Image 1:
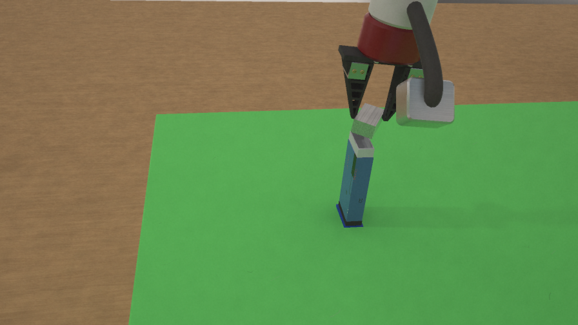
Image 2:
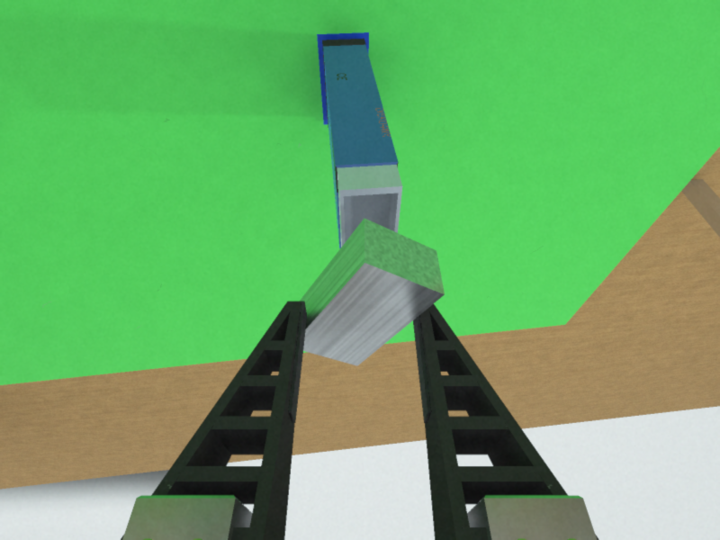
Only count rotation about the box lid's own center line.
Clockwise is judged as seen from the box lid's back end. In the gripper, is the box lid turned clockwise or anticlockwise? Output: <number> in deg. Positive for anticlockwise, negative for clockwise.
-30
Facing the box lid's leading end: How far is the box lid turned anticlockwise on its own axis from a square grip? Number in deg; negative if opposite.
30
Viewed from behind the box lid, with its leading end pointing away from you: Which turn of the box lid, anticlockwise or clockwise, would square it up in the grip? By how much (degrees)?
30° anticlockwise
